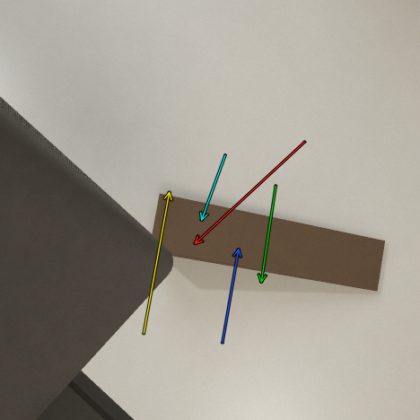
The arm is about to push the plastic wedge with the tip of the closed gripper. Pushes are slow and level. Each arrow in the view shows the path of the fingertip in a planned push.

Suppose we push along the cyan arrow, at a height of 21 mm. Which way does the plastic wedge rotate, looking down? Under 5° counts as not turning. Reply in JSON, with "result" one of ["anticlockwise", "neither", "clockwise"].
{"result": "anticlockwise"}
